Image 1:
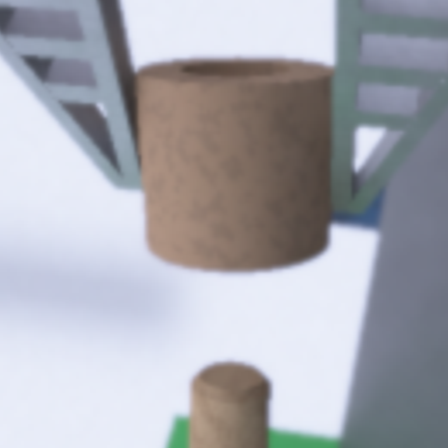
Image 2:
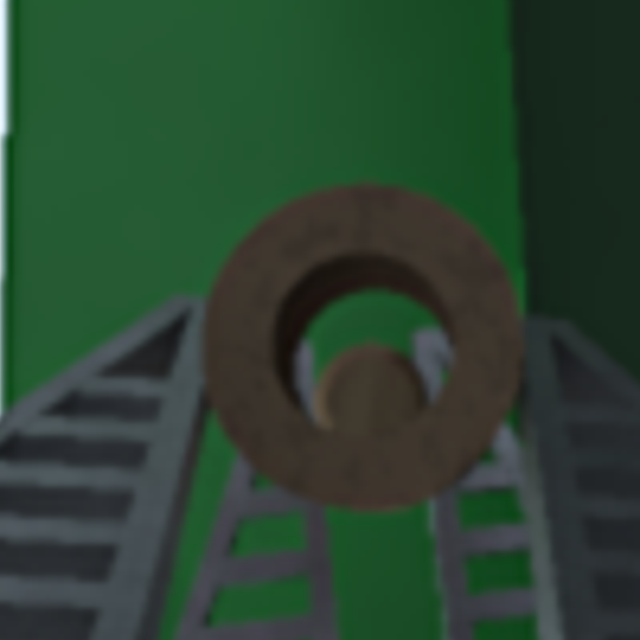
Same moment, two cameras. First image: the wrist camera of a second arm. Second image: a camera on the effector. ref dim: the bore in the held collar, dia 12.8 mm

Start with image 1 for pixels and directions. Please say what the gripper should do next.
Swing the held collar's back end 3.1° right, pivoting on its leading end. Move the held collar 1.5 mm toward the camera. Then push it straight on.

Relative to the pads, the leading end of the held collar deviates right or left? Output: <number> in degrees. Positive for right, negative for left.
3.2
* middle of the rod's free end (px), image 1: [231, 375]
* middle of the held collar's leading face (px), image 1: [238, 242]
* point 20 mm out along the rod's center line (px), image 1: [237, 227]
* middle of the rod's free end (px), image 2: [371, 401]
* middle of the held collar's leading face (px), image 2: [374, 369]
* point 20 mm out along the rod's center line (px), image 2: [374, 385]
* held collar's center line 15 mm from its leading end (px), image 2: [365, 350]
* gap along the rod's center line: 17.5 mm
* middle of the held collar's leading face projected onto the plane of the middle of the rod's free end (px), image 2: [372, 384]
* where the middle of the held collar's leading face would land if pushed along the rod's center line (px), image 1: [233, 370]

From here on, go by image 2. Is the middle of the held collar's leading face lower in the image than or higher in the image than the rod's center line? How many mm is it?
1.5 mm higher

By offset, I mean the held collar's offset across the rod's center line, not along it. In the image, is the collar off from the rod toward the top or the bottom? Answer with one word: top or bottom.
top
